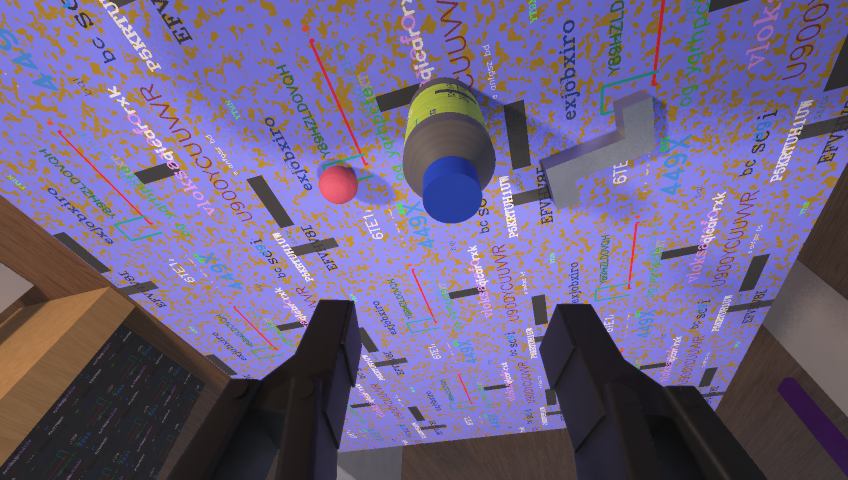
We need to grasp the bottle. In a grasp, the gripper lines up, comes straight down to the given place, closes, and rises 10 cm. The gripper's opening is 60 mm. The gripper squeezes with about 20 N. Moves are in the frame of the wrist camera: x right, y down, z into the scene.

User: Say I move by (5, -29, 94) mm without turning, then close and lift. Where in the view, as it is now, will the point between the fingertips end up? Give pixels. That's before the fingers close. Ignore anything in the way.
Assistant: (448, 237)

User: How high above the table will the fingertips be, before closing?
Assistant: 91 mm

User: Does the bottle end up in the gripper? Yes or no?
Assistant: No

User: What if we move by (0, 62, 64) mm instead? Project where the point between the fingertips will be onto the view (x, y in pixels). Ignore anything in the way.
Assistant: (442, 415)

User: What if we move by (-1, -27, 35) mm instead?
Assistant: (442, 240)

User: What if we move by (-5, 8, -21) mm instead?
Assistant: (440, 376)

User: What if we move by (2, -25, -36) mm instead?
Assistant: (478, 250)

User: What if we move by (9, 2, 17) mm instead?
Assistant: (474, 321)

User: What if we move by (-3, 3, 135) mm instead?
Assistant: (432, 281)

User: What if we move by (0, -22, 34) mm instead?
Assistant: (446, 252)

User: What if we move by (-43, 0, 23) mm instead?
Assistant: (335, 311)
